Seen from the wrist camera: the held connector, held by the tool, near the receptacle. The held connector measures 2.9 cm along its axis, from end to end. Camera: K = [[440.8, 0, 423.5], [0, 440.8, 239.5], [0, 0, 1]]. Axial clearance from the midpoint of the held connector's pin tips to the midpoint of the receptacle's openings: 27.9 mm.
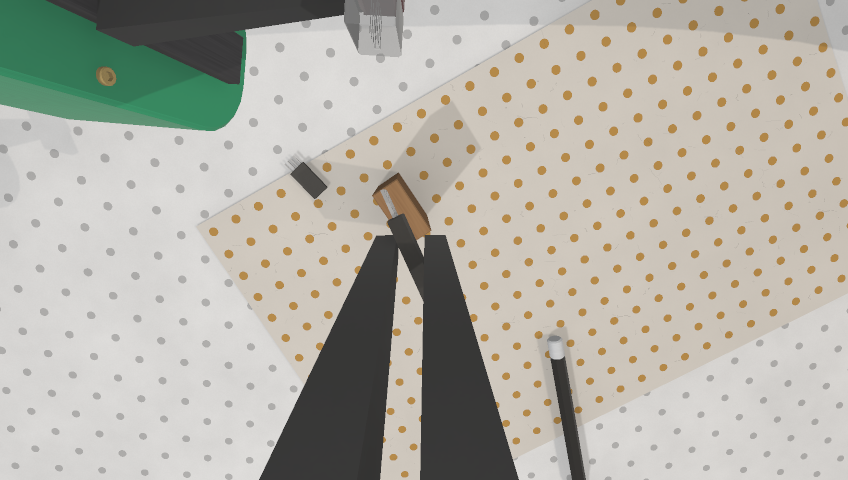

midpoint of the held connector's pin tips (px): [383, 190]
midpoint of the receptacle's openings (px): [375, 41]
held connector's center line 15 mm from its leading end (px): [410, 248]
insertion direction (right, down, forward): [0.07, -0.99, -0.07]
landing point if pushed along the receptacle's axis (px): [391, 67]
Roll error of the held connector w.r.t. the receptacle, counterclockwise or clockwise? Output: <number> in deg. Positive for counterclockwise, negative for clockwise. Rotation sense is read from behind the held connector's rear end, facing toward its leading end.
0.0
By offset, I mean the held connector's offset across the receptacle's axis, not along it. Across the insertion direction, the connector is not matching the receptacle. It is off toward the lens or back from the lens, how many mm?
Back from the lens, 15 mm.
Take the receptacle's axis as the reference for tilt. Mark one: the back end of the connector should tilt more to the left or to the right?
left
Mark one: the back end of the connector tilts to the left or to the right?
right
